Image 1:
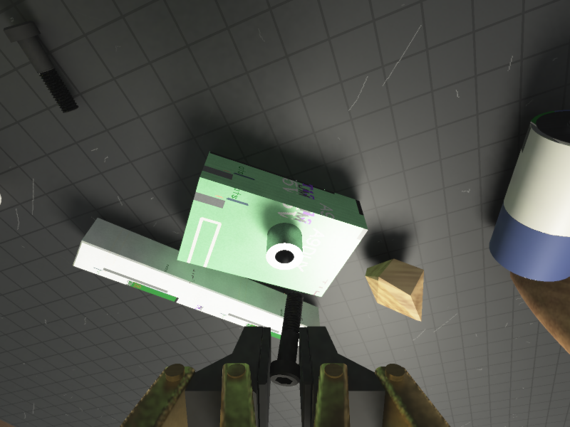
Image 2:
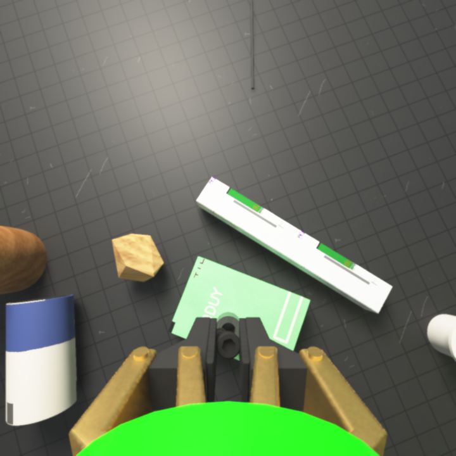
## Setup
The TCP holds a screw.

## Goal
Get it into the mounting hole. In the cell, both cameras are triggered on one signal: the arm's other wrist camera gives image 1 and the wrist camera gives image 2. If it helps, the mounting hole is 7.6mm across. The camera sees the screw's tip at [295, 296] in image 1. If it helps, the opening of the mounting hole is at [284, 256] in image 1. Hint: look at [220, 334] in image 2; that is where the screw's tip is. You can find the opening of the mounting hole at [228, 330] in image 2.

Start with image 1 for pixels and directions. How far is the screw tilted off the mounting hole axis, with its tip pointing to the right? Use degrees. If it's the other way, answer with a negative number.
8

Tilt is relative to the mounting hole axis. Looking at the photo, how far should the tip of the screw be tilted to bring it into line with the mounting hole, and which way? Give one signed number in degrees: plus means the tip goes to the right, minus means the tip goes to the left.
-8°

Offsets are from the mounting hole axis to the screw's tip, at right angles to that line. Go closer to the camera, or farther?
Closer.

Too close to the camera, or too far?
Too far.

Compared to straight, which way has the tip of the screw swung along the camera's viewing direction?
Toward the camera

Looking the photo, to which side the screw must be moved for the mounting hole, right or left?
Left

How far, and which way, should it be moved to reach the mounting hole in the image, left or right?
4 mm left
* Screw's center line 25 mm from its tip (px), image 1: [285, 367]
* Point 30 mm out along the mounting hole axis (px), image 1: [284, 323]
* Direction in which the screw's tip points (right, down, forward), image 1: [0.14, -0.68, 0.72]
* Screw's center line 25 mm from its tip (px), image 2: [227, 344]
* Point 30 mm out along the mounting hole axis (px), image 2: [228, 347]
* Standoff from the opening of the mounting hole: 18 mm
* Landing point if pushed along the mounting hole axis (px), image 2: [221, 325]
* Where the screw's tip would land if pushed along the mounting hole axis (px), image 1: [294, 260]

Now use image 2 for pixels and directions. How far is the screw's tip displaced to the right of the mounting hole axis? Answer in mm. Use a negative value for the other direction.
-4

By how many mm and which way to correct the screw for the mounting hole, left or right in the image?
4 mm right
